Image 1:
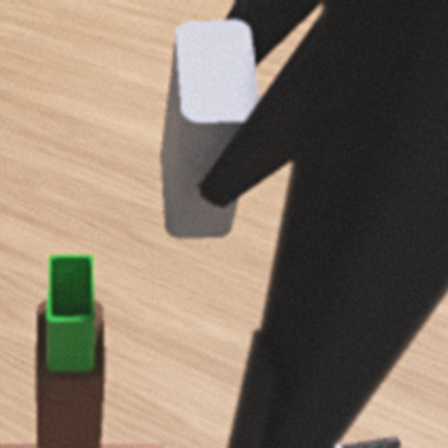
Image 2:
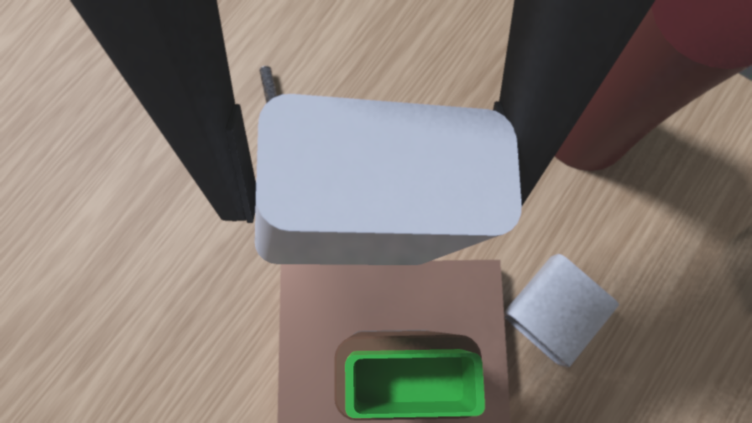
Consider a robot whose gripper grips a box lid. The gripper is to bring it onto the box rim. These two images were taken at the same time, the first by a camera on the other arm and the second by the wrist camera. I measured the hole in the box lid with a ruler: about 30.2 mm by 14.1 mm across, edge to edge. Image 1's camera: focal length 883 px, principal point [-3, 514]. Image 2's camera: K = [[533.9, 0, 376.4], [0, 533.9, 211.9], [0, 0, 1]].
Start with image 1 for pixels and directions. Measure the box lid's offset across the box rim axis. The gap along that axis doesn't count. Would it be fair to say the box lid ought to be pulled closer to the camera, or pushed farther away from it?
pulled
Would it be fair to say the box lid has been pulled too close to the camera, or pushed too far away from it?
pushed
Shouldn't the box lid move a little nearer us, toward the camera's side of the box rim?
Yes
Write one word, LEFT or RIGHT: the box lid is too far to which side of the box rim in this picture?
RIGHT
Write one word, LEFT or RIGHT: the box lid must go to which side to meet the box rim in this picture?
LEFT
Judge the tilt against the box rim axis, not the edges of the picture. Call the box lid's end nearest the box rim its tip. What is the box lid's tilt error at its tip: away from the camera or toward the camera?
The tip is off by 12° away from the camera.
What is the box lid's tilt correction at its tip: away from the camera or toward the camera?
The tip needs 12° toward the camera.
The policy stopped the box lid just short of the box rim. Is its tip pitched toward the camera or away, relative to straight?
Its tip is pitched away from the camera.
